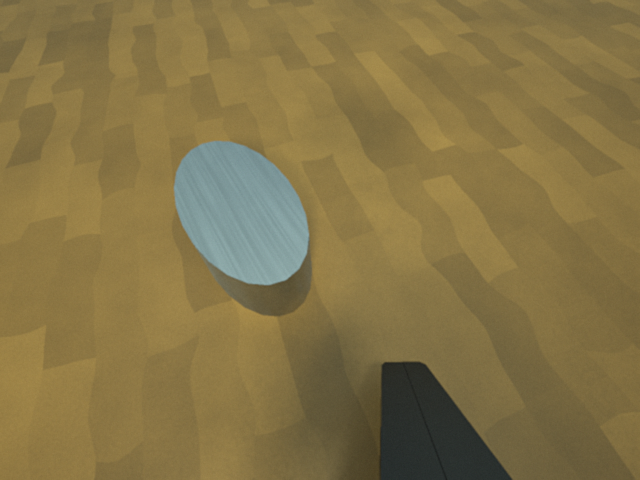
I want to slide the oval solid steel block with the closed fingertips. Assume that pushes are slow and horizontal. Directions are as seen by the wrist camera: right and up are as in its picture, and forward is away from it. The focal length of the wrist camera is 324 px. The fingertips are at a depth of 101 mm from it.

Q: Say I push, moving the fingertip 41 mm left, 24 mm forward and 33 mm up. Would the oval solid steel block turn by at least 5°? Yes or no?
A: No
